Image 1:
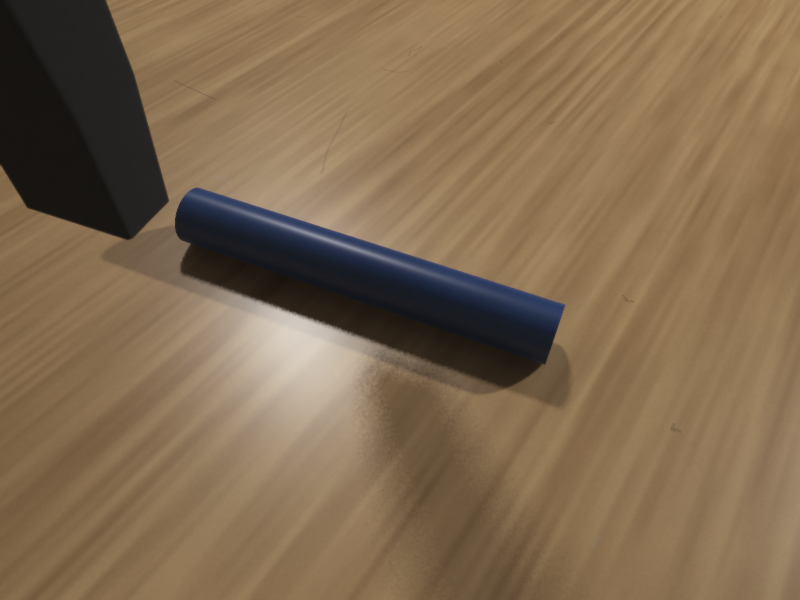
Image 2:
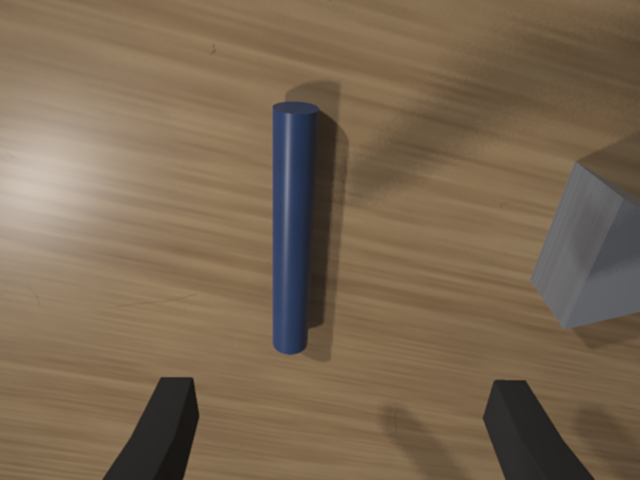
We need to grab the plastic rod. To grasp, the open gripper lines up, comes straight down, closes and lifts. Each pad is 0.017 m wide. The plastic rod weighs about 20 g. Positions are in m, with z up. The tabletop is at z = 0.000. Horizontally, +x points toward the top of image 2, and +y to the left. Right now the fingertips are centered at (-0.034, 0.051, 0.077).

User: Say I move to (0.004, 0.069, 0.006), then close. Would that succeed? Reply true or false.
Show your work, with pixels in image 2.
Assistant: Open fingertips: (175, 179) and (400, 182)
Their height above the table: 0.006 m
Way in: clear.
The fingers overlap it by 0.010 m from their tips.
Width at the pads: 0.015 m
Once gripped, the pads press on it head-on.
Weight: about 20 g
Center of mass: (292, 242), 0.026 m horizontally from the middle of where it's gripped
The pads can hold that.
Answer: true

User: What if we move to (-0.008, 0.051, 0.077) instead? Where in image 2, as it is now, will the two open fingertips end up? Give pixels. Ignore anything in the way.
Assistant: (183, 327) and (506, 331)

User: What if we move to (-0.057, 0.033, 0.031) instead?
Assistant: (275, 346) and (487, 348)

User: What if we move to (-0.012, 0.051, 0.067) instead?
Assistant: (193, 316) and (491, 319)
